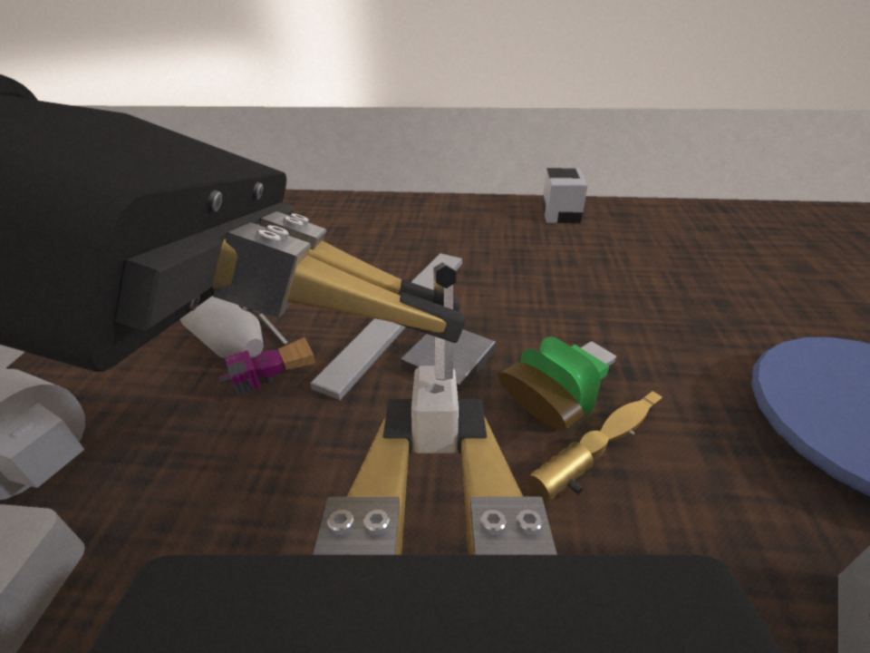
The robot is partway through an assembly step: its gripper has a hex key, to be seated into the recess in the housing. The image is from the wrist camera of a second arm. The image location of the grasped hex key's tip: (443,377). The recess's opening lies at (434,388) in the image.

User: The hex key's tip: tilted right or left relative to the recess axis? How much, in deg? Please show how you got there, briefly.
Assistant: Tip at (443,377)
30 mm back along its center line: (443,280)
If it were straight, that would be at (444,283)
The difference has a component of 1.2 px left
At about 3.43 px/mm, that's 1.2 / 3.43 = 0.3 mm
Its rear end leans asin(0.3 / 30) = 1° that way, so its tip points right
Answer: right, 1 deg
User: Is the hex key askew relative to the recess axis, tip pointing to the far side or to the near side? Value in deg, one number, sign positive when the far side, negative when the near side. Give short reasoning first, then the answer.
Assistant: If it were straight, the hex key would be seen about 64° from end-on
It's seen about 73° from end-on
Its rear end leans 73 - 64 = 9° to the far side, so its tip points to the near side
Answer: -9
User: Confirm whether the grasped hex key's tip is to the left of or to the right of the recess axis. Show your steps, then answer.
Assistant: Tip at (443,377), recess at (434,388)
Gap along the axis ≈ 3.7 mm
Pushed straight in, it lands at (443,388)
Its miss has a component of 9.3 px right
Scale that way ≈ 3.22 px/mm
Offset = 9.3 / 3.22 = 2.9 mm
Answer: right
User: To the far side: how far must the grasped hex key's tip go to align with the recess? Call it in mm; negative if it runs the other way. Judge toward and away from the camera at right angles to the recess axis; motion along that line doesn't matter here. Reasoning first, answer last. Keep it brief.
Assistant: Tip at (443,377), recess at (434,388)
Gap along the axis ≈ 3.7 mm
Pushed straight in, it lands at (443,388)
Its miss has a component of 0.0 px to the near side
Scale that way ≈ 1.48 px/mm
Offset = 0.0 / 1.48 = 0.0 mm
Answer: 0.0
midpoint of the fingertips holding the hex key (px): (457,319)
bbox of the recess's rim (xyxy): [424, 383, 444, 393]
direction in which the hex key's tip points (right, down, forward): [0.01, 0.98, 0.20]
